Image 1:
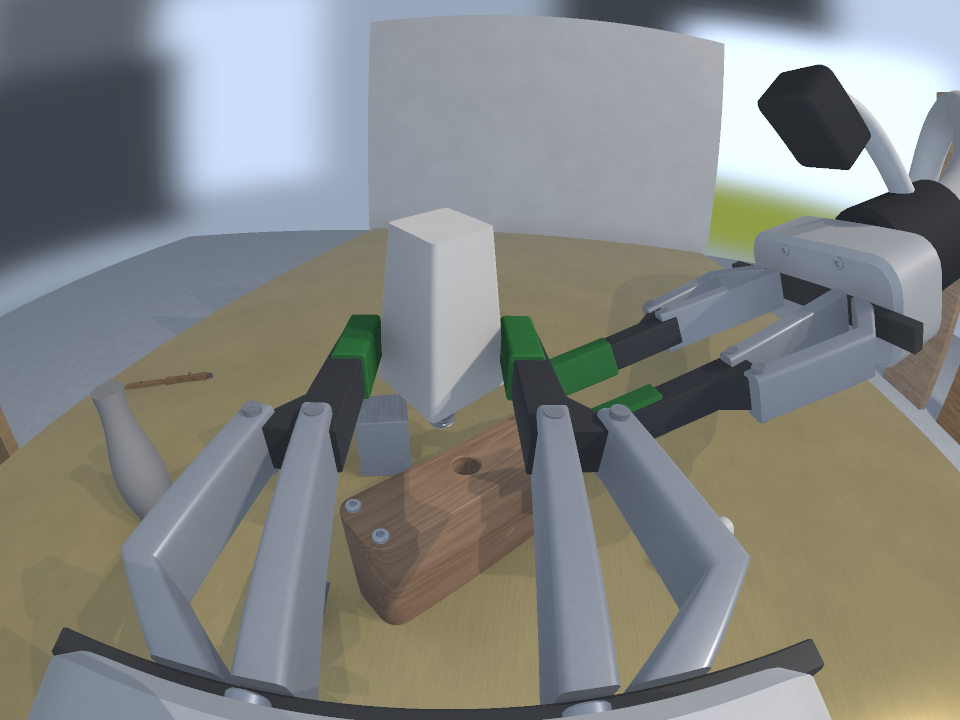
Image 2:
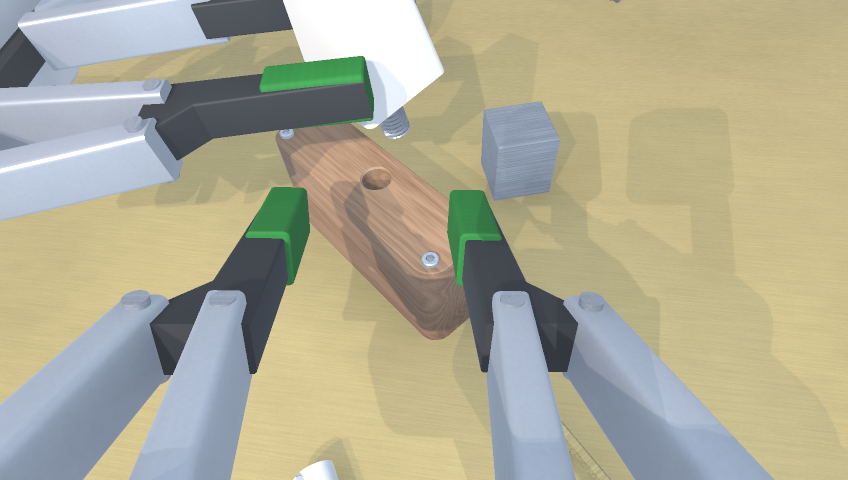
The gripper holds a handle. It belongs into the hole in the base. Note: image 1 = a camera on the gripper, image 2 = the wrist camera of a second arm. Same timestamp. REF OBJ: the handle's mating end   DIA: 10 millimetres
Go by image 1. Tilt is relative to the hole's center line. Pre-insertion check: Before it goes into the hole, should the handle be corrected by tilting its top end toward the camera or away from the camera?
Its top end should be tilted 12° away from the camera.
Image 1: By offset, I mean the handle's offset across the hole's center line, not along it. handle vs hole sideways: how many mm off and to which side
8.9 mm, left
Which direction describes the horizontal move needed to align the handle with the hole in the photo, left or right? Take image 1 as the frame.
Right
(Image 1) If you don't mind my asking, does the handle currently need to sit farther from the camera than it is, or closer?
closer
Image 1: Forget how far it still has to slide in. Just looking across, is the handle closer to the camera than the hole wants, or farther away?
farther away
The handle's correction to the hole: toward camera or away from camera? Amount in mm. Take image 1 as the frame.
Toward camera, 9.0 mm.
